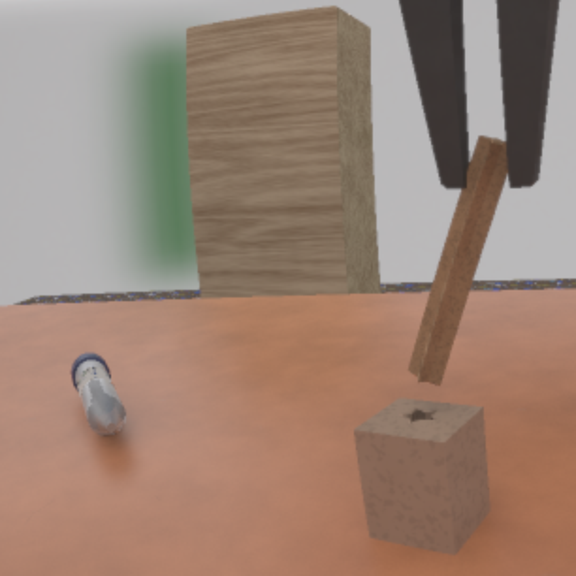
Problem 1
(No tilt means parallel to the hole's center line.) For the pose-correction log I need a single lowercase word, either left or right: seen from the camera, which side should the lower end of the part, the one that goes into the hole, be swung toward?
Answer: right
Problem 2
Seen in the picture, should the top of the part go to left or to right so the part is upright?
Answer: left
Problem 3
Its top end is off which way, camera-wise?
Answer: Toward the camera.
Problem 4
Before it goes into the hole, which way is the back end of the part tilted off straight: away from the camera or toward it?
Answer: The back end is tilted 10° toward the camera.
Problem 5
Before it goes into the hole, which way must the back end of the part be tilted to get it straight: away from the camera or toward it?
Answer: The back end must be tilted 10° away from the camera.
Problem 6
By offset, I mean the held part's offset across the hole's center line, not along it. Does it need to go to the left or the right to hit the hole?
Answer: left
